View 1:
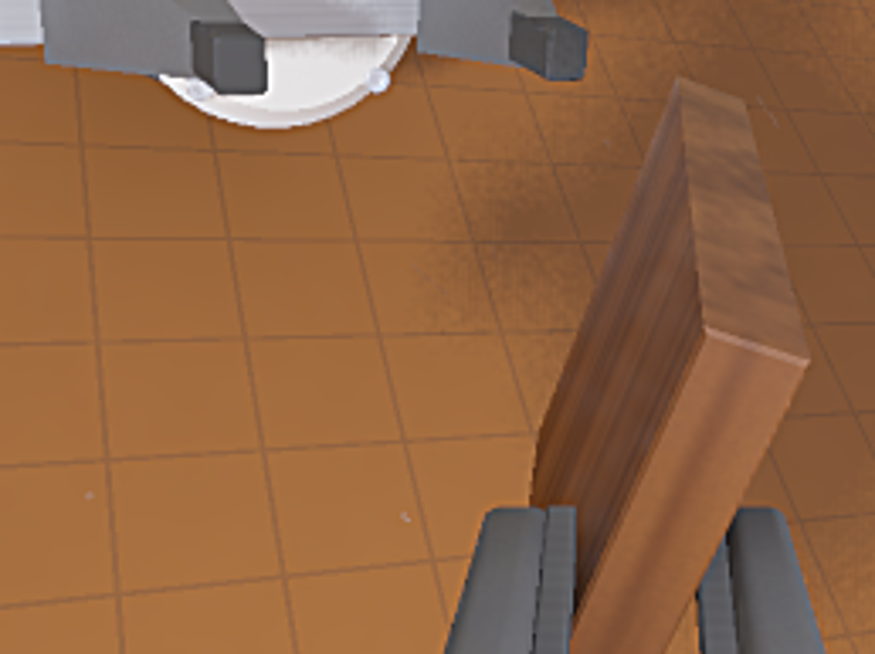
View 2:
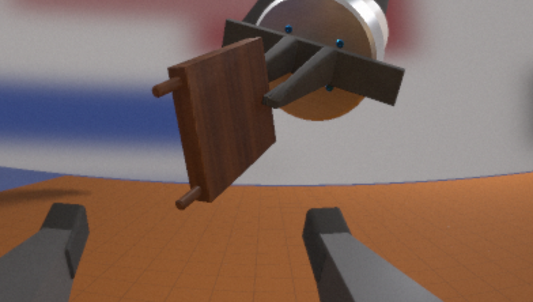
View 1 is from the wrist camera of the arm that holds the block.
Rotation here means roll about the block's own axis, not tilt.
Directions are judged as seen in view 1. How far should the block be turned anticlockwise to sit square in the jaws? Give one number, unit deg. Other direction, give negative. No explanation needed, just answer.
+20
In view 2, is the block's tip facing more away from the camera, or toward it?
Toward
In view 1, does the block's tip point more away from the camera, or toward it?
Away
